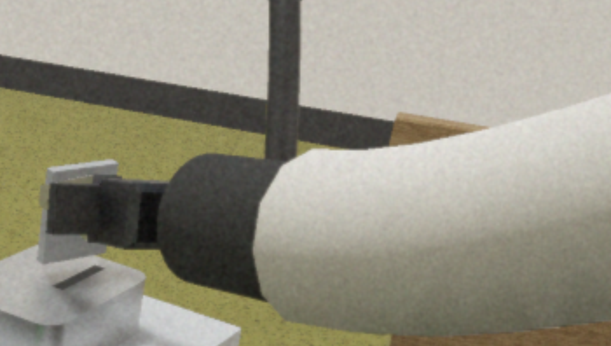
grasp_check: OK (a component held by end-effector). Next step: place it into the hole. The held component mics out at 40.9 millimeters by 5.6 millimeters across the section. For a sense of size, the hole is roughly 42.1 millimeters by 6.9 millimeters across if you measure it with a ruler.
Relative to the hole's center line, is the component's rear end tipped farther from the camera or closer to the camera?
Closer
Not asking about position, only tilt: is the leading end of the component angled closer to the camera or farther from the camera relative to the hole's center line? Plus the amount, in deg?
3° farther
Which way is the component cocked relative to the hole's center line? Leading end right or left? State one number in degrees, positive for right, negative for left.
-1
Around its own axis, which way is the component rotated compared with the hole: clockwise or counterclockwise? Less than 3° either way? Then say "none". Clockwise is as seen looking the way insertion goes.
Clockwise
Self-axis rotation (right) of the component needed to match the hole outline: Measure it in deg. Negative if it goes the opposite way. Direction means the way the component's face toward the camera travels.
22
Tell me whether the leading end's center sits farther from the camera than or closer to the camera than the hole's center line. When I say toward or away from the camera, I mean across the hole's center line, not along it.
Farther
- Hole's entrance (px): (79, 277)
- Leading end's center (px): (71, 257)
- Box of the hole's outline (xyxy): [51, 264, 105, 290]
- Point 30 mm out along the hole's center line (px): (85, 223)
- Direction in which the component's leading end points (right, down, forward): [-0.11, 0.87, 0.48]
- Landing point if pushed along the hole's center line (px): (70, 269)
